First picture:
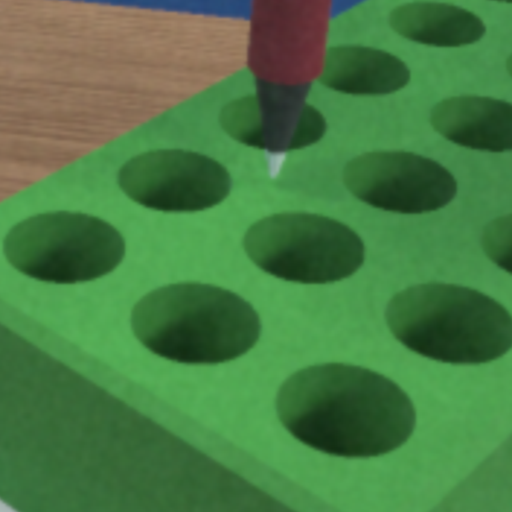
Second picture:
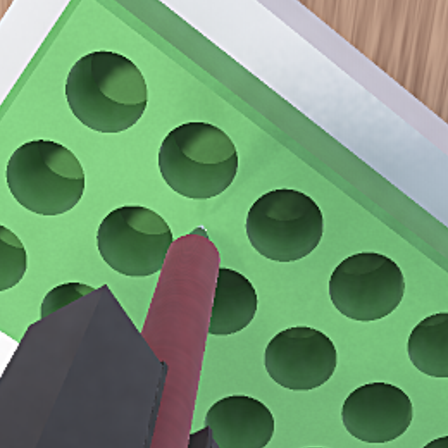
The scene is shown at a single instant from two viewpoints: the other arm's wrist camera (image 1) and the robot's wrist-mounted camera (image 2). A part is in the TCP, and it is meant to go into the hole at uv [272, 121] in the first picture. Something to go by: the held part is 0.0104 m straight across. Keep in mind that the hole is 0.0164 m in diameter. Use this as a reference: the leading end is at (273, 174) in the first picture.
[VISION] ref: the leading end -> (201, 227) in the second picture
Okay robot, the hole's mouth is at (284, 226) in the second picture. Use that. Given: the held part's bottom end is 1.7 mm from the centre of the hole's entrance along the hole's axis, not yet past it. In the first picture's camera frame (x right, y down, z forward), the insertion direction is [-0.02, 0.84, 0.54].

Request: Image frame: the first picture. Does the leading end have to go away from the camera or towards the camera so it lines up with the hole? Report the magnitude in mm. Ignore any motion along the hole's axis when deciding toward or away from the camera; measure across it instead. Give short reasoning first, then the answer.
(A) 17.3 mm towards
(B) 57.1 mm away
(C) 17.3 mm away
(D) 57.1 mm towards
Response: The first picture: leading end at (273, 174), hole at (272, 121)
The second picture: leading end at (201, 227), hole at (284, 226)
Let g be the gap along the axis, d the offset away from the first picture's camera, and s the offset to the right in the first picture
s ≈ 0.9 mm
In the first picture it looks -7.4 mm out along the axis: 0.86 g + 0.51 d = -7.4
In the second picture it looks -17.4 mm across the axis (right is positive): 1.0 d - 0.07 s = -17.4
Solving: g = 1.7 mm, d = -17.3 mm
Final answer: C
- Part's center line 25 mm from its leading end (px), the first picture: (290, 15)
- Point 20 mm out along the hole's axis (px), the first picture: (284, 2)
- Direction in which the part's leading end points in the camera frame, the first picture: [-0.02, 0.84, 0.54]
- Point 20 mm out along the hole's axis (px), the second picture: (284, 262)
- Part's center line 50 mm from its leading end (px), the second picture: (173, 338)
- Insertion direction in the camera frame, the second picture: [0.03, -0.40, 0.92]
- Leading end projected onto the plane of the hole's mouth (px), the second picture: (202, 224)
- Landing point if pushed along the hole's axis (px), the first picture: (272, 185)
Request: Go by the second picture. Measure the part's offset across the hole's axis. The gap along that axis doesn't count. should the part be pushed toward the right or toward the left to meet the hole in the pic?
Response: toward the right
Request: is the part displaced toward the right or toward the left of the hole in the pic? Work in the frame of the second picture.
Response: toward the left
